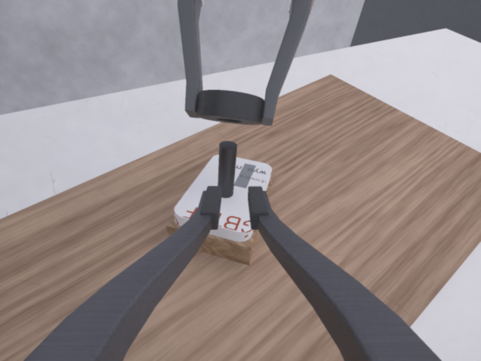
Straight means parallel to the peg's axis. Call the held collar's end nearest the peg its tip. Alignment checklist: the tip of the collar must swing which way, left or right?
right

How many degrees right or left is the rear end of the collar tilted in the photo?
2° right.

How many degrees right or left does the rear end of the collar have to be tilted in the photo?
2° left.

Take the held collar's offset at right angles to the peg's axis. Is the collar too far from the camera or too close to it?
Too close to the camera, by 3 mm.

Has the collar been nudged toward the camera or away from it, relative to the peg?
Toward it

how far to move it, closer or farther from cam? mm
farther, 3 mm

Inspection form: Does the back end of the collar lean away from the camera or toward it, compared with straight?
The back end leans 27° away from the camera.

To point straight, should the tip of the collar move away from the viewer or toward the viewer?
away
